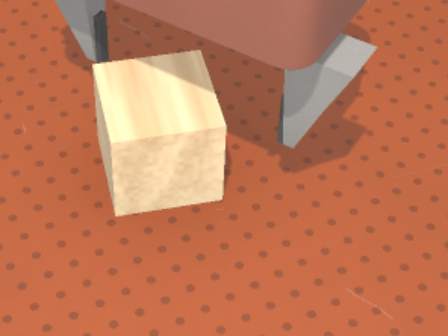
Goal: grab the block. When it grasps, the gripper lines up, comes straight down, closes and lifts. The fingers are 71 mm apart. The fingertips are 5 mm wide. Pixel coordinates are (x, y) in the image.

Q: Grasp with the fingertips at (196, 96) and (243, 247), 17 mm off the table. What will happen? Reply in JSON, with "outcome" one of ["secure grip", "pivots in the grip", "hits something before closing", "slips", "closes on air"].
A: {"outcome": "hits something before closing"}
